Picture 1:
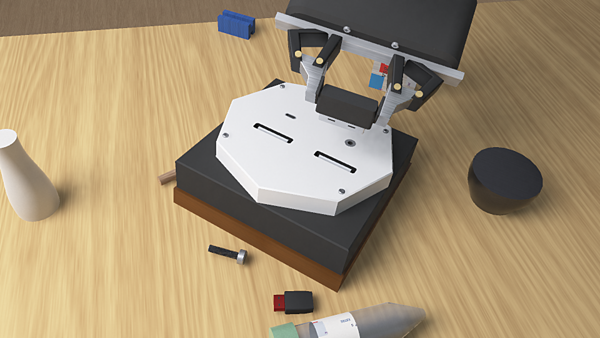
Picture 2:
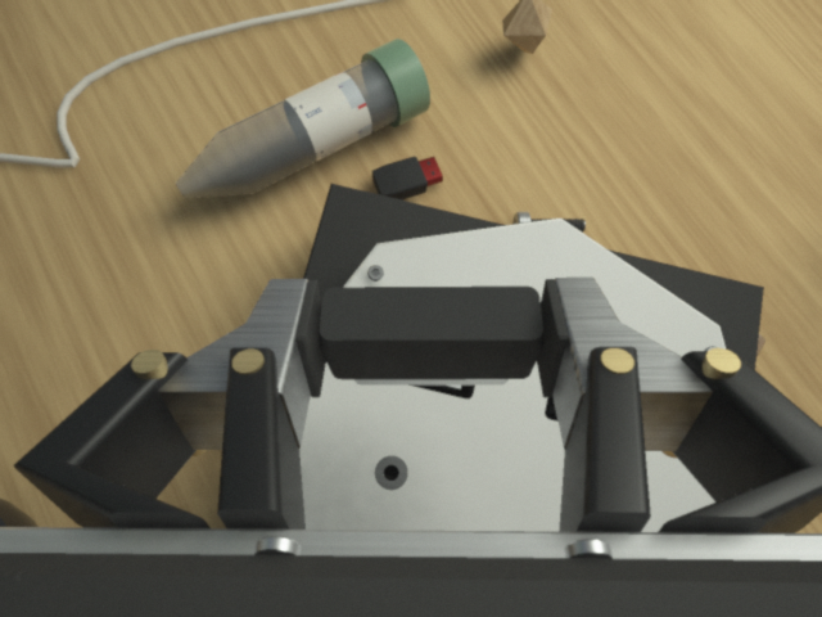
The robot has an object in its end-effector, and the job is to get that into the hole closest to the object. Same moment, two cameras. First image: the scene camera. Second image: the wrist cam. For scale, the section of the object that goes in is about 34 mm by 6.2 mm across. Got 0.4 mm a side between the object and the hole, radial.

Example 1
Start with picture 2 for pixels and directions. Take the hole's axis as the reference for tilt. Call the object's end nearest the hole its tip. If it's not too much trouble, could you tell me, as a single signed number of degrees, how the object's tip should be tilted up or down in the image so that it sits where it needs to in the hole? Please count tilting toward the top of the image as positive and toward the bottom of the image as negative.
+14°
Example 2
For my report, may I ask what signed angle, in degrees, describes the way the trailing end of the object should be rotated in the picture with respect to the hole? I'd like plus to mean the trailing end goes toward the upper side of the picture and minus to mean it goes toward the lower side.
-14°
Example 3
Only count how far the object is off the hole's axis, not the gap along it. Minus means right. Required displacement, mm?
2.1 mm
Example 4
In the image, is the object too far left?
No
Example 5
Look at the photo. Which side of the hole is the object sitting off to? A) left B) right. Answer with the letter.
B
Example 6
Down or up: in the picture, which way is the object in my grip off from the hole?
down
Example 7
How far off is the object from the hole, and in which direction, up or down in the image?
2.8 mm down
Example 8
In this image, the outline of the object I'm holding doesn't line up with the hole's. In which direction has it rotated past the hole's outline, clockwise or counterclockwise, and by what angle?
Counterclockwise, 13°.
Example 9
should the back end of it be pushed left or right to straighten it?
right
